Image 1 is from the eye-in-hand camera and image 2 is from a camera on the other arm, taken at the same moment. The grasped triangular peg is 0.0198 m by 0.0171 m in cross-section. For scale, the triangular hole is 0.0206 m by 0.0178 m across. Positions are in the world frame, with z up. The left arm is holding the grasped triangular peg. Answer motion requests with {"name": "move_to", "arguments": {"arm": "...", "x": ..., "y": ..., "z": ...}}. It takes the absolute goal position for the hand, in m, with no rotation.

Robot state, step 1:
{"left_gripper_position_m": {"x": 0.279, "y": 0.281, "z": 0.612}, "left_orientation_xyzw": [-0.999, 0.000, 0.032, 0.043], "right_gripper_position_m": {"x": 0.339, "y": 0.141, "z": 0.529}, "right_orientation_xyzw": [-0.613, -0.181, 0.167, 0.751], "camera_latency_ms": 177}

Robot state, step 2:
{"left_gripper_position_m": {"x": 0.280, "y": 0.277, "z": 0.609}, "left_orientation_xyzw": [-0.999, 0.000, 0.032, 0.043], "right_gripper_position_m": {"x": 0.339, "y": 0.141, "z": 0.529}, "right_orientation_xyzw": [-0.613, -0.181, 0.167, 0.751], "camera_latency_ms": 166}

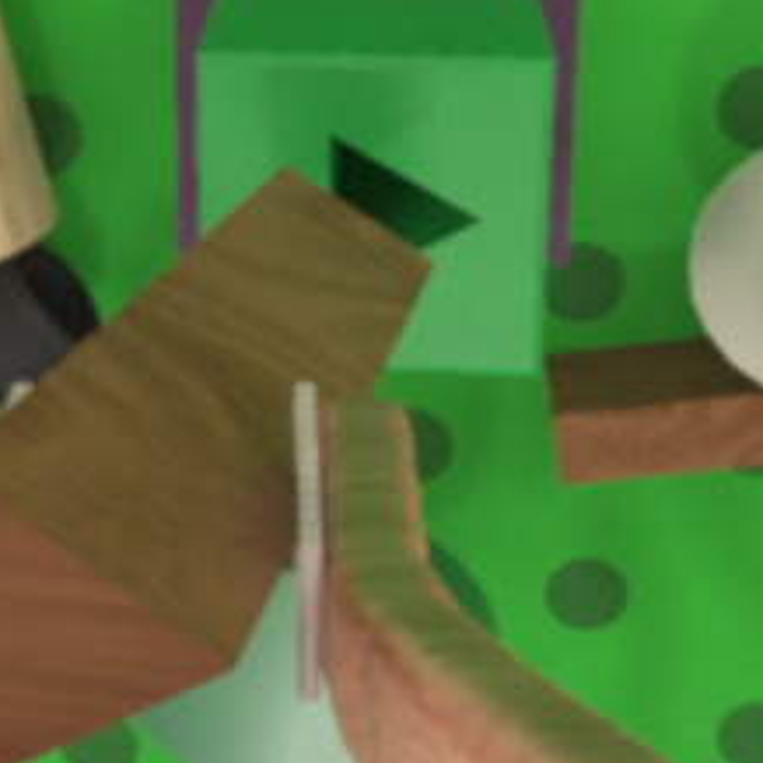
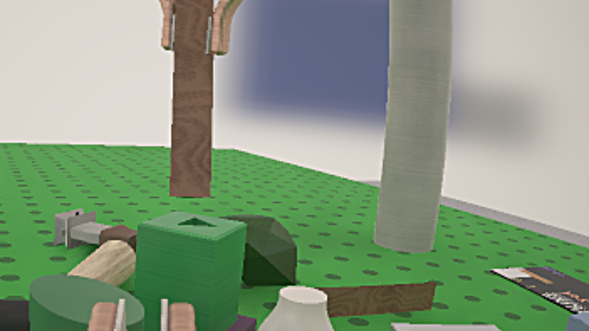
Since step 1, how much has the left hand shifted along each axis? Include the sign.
{"x": 0.001, "y": -0.004, "z": -0.003}

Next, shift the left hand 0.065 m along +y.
{"name": "move_to", "arguments": {"arm": "left", "x": 0.280, "y": 0.342, "z": 0.609}}
